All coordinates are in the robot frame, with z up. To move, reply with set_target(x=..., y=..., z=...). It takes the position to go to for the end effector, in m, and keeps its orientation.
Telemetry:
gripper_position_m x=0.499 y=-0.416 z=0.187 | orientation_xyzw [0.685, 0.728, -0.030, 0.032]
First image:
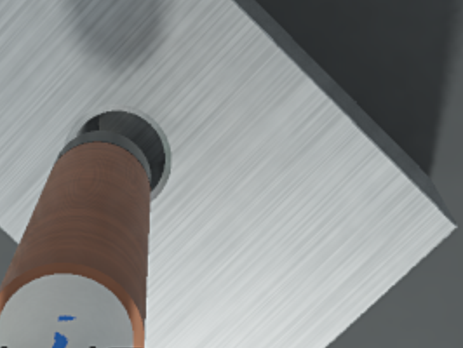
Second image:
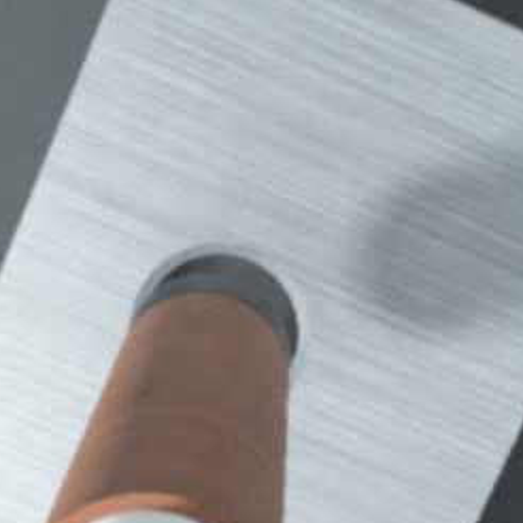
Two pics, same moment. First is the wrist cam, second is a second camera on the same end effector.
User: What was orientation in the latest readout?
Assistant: [0.685, 0.728, -0.030, 0.032]

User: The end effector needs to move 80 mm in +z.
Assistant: set_target(x=0.499, y=-0.416, z=0.267)
